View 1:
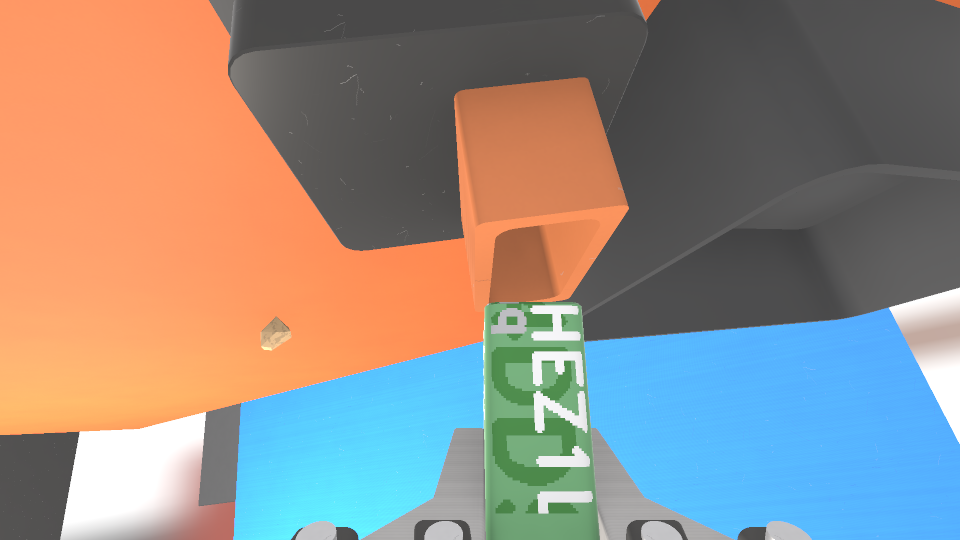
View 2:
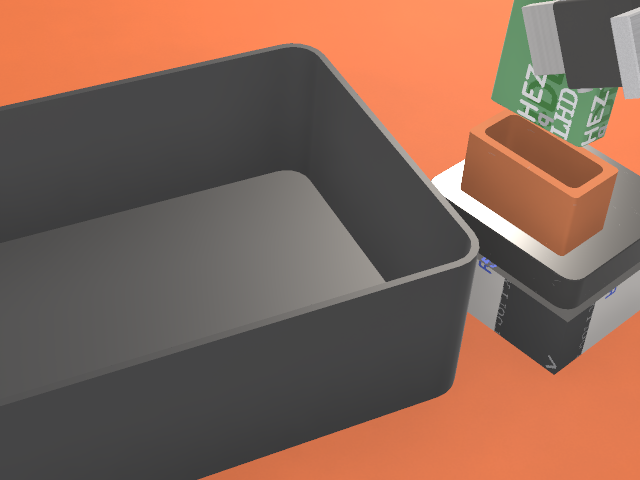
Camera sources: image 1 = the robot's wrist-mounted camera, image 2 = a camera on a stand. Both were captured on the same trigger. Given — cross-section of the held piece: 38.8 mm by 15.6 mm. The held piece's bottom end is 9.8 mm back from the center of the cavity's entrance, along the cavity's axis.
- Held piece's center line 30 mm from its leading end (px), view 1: [528, 494]
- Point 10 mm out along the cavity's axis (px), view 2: [548, 126]
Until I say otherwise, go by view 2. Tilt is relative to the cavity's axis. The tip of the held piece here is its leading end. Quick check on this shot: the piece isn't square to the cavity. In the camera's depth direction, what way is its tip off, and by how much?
Toward the camera, 9°
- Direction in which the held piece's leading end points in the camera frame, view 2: [-0.14, 0.82, 0.55]
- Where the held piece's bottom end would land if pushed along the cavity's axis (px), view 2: [541, 140]
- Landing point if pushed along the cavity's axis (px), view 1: [514, 280]
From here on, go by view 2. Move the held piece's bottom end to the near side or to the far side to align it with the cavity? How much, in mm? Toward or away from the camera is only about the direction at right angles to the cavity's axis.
Near side, 5.2 mm
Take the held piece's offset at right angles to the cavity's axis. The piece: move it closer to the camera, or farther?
Closer
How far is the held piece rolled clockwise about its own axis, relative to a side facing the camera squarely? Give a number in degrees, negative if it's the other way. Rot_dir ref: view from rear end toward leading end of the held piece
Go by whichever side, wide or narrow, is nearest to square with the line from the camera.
30
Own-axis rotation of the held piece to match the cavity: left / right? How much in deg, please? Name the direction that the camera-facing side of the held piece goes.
Left, 1°
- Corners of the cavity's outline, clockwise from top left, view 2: [481, 131], [514, 112], [606, 169], [574, 190]
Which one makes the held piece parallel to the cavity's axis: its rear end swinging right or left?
Left
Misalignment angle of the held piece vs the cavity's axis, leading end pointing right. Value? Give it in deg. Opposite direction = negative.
-2
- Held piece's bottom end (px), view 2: [546, 117]
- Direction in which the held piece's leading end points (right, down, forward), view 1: [0.00, -0.95, 0.33]
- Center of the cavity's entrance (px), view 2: [543, 150]
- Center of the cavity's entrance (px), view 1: [534, 271]
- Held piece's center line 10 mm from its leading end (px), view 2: [553, 91]
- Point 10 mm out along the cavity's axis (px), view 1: [544, 319]
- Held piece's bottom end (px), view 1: [522, 326]
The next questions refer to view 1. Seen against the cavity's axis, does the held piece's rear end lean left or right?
Left
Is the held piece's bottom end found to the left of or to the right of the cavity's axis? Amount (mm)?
Left, 4.4 mm
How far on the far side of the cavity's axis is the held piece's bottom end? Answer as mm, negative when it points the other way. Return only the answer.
3.1
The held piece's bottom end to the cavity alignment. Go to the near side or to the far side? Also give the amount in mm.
Near side, 3.1 mm
